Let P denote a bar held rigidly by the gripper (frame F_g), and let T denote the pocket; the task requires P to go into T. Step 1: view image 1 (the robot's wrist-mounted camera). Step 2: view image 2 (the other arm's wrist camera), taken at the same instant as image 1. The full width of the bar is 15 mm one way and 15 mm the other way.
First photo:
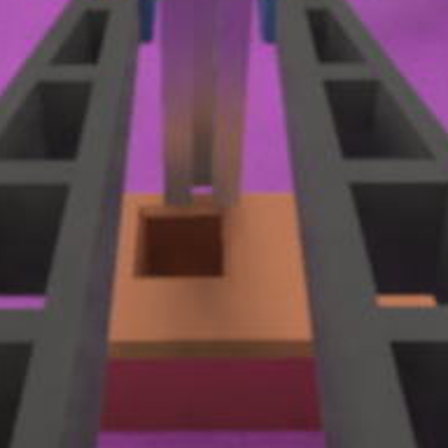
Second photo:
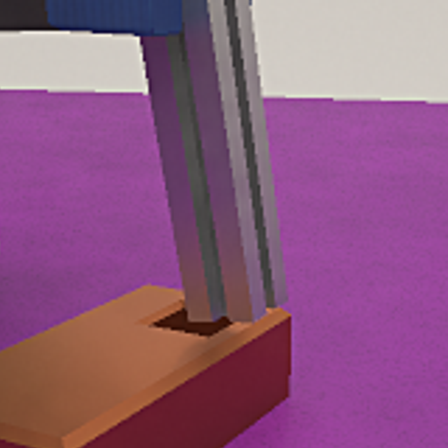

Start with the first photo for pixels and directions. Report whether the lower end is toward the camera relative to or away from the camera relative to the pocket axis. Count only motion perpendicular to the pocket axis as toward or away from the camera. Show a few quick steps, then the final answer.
The first photo: lower end at (201, 174), pocket at (183, 239)
The second photo: lower end at (239, 311), pocket at (194, 317)
Let g be the gap along the axis, d the offset away from the first photo's camera, and s the offset to the right in the first photo
s ≈ 3.9 mm
In the first photo it looks 12.3 mm out along the axis: 0.69 g + 0.72 d - 0.01 s = 12.3
In the second photo it looks 1.2 mm out along the axis: 0.95 g - 0.16 d - 0.27 s = 1.2
Solving: g = 4.5 mm, d = 12.8 mm
So: Away
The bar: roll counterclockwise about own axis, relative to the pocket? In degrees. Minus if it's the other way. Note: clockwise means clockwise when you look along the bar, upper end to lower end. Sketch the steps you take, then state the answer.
Across its lower end, its midline runs from (164, 174) to (238, 175)
Matched to the pocket, that would run from (164, 174) to (238, 175)
So it's rolled about 0°
So: 0
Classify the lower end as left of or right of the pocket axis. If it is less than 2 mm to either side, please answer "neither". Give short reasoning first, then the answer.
Lower end at (201, 174), pocket at (183, 239)
Gap along the axis ≈ 4.5 mm
Pushed straight in, it lands at (201, 191)
Its miss has a component of 19.6 px right
Scale that way ≈ 5.03 px/mm
Offset = 19.6 / 5.03 = 3.9 mm
So: Right
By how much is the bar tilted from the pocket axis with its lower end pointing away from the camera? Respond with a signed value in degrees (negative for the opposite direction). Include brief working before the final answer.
Lower end at (201, 174)
30 mm back along its center line: (204, 66)
If it were straight, that would be at (201, 51)
The difference has a component of 14.2 px toward the camera
At about 3.08 px/mm, that's 14.2 / 3.08 = 4.6 mm
Its upper end leans asin(4.6 / 30) = 9° that way, so its lower end points away from the camera
So: 9
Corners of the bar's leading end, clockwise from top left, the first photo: (166, 145), (237, 146), (240, 206), (163, 205)
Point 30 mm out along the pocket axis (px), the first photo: (180, 113)
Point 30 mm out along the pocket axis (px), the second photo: (190, 171)
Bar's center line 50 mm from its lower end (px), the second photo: (198, 41)
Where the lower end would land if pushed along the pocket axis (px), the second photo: (239, 332)
